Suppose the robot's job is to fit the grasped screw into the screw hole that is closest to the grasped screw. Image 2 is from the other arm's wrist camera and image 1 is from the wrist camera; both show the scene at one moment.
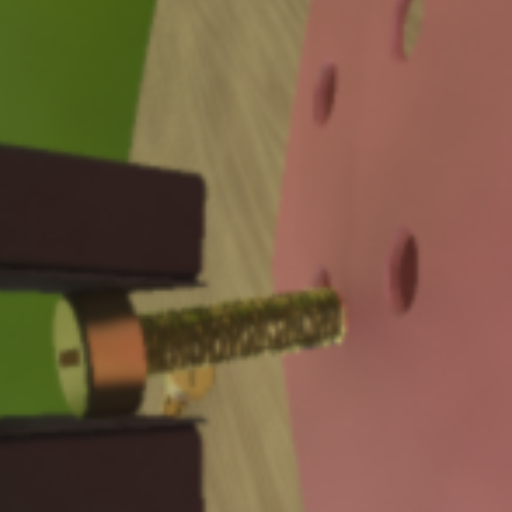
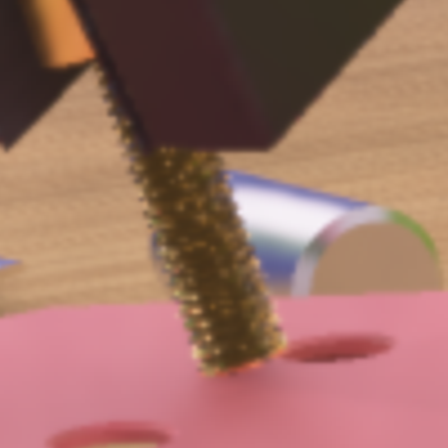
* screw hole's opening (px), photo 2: (335, 347)
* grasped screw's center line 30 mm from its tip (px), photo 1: (118, 350)
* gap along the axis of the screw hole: 1.0 mm
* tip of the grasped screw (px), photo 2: (244, 359)
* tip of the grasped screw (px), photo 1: (333, 315)
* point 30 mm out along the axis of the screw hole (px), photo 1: (108, 297)
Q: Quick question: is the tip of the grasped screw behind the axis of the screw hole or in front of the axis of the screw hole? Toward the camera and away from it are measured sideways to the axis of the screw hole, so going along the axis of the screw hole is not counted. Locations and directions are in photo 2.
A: in front
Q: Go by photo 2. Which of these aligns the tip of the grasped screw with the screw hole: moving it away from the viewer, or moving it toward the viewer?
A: away
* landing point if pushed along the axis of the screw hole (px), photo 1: (340, 315)
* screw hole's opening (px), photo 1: (319, 302)
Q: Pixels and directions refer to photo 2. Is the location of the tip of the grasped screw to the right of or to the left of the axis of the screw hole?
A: left
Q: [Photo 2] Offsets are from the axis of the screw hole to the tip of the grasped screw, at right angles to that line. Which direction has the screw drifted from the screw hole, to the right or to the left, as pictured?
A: It has drifted to the left.
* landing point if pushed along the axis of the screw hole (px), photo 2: (245, 370)
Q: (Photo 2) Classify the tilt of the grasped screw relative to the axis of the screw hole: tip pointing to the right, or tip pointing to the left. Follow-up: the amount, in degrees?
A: right, 13.3 deg
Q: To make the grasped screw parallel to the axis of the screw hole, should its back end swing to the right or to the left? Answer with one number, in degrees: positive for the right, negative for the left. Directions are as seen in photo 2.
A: +13.3
